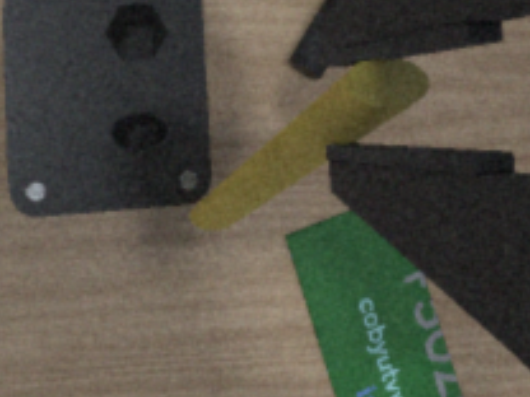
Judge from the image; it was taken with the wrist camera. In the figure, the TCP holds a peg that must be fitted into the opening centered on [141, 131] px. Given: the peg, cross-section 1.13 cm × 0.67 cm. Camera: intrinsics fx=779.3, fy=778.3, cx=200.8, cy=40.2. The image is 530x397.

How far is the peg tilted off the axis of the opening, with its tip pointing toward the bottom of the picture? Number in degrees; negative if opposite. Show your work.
Tip at (214, 215)
50 mm back along its center line: (292, 155)
If it were straight, that would be at (298, 250)
The difference has a component of 93.9 px toward the top of the picture
At about 6.33 px/mm, that's 93.9 / 6.33 = 14.8 mm
Its back end leans asin(14.8 / 50) = 17° that way, so its tip points toward the bottom of the picture
Final answer: +17

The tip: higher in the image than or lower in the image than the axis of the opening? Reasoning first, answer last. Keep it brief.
Tip at (214, 215), opening at (141, 131)
Gap along the axis ≈ 2.4 mm
Pushed straight in, it lands at (211, 213)
Its miss has a component of 83.1 px toward the bottom of the picture
Scale that way ≈ 4.57 px/mm
Offset = 83.1 / 4.57 = 18.2 mm
Final answer: lower

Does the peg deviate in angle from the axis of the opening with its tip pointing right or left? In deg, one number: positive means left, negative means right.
0

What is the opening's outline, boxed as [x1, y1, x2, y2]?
[114, 114, 168, 149]

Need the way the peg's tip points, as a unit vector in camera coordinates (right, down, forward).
[-0.24, 0.39, 0.89]

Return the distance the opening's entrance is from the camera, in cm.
17.3 cm

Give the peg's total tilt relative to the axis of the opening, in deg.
17
